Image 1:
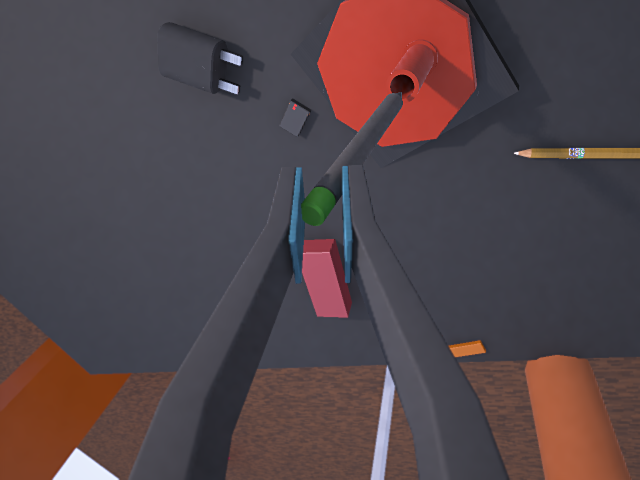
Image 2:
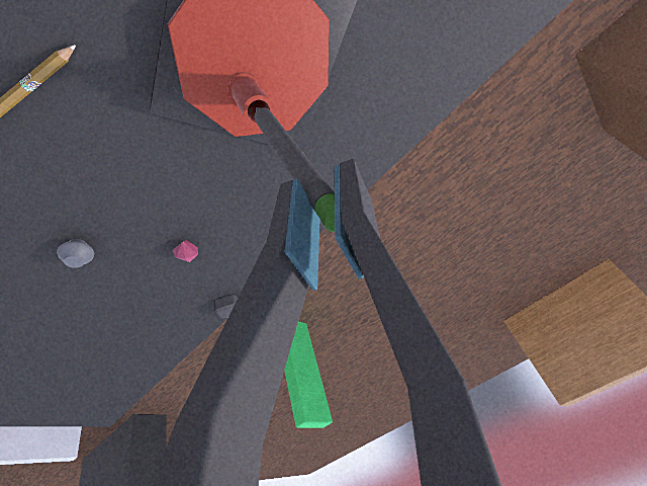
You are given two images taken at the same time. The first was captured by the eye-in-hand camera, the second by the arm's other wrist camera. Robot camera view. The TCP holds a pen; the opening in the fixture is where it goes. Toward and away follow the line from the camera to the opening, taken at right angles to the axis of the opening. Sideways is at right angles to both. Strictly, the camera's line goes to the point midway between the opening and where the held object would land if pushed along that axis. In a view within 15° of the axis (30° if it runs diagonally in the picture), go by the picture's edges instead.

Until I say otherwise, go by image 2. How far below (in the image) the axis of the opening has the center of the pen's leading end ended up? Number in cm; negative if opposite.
-0.3
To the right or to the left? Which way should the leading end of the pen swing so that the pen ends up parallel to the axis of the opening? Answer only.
right
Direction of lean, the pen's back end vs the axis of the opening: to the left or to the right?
right
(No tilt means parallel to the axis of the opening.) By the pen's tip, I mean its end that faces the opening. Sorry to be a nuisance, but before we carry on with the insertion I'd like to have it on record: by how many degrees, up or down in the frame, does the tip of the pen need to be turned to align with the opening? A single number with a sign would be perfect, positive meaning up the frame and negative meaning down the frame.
-1.6°
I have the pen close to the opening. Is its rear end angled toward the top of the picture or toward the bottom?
Bottom
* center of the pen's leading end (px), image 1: (400, 92)
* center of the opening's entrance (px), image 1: (402, 86)
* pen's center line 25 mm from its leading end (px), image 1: (388, 110)
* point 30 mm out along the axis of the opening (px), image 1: (387, 110)
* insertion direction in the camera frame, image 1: [0.39, -0.66, 0.65]
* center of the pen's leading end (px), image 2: (256, 108)
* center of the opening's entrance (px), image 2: (258, 111)
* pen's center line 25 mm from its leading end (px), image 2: (268, 123)
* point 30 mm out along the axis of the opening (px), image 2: (270, 129)
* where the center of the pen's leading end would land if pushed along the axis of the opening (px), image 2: (256, 107)
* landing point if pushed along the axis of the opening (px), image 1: (401, 91)
